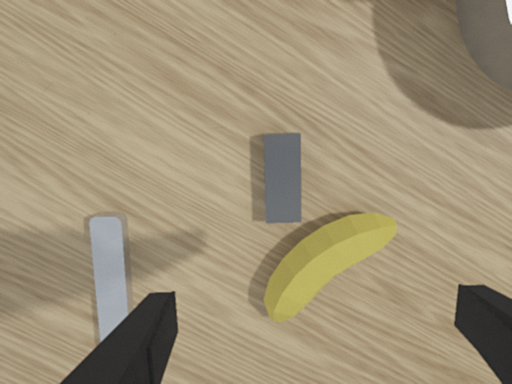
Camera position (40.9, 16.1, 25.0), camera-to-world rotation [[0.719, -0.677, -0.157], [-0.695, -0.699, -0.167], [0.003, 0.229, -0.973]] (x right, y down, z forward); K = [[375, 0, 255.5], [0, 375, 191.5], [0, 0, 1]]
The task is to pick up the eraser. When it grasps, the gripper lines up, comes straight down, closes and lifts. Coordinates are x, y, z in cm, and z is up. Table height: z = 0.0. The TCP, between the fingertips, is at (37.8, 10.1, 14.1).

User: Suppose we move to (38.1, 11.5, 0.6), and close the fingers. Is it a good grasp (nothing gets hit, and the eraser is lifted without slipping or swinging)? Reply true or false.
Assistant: true
